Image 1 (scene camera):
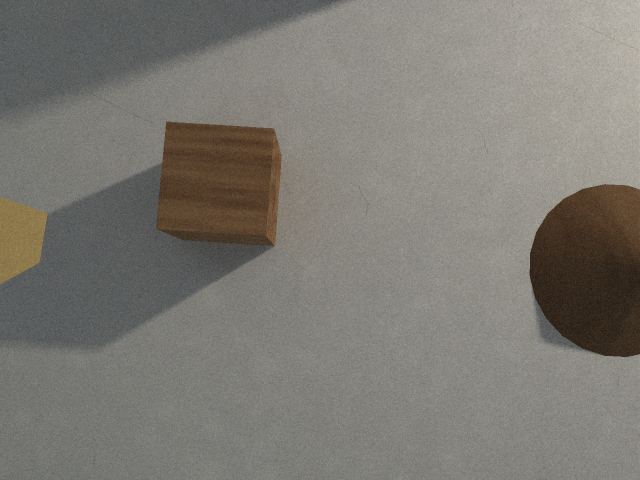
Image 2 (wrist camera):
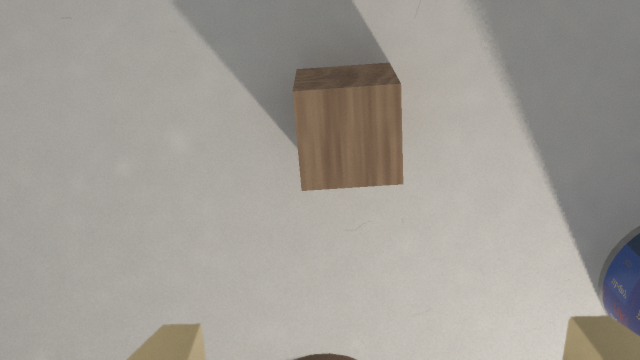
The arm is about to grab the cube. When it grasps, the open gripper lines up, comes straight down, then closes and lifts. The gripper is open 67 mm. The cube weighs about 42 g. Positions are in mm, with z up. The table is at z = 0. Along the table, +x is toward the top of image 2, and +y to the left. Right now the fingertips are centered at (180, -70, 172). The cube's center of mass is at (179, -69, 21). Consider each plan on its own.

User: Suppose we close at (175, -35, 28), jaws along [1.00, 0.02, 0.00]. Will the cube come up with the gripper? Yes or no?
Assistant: No

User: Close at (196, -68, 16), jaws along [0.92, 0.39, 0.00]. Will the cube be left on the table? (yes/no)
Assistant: yes

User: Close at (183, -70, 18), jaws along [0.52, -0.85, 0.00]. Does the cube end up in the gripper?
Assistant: Yes

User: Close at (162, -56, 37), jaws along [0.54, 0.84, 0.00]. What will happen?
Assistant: It slips out as the fingers close.

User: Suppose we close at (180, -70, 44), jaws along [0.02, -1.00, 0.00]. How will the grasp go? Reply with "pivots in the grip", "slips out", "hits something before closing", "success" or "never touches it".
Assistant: never touches it

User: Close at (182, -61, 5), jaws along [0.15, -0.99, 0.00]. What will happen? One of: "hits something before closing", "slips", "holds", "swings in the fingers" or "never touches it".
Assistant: holds

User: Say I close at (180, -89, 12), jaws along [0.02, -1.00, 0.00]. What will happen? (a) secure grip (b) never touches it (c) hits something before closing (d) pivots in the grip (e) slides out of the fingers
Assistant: c
